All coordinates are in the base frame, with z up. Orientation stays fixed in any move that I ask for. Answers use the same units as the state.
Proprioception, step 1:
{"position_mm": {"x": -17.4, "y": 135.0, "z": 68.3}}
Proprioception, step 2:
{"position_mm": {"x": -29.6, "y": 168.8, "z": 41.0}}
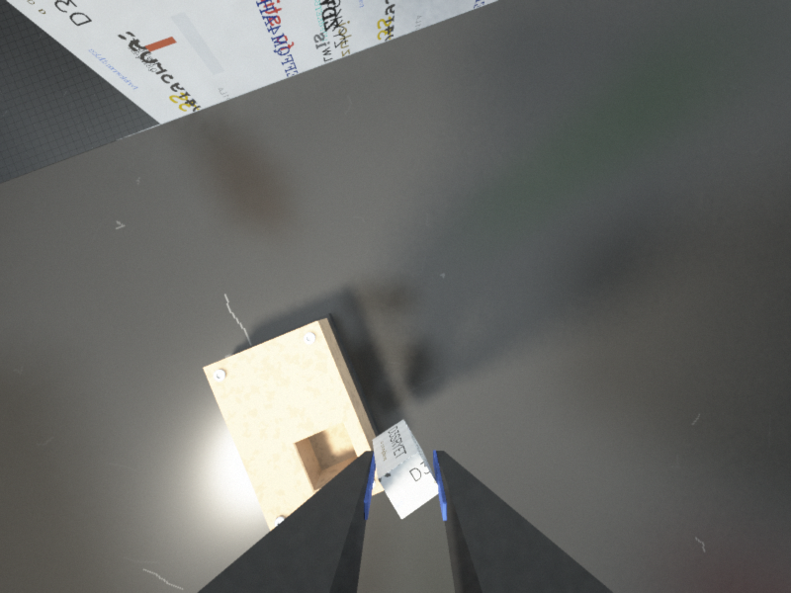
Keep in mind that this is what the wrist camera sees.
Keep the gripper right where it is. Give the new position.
{"x": -29.6, "y": 168.8, "z": 41.0}
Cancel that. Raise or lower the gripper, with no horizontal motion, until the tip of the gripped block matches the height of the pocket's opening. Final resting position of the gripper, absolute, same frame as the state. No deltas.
{"x": -29.6, "y": 168.8, "z": 39.4}
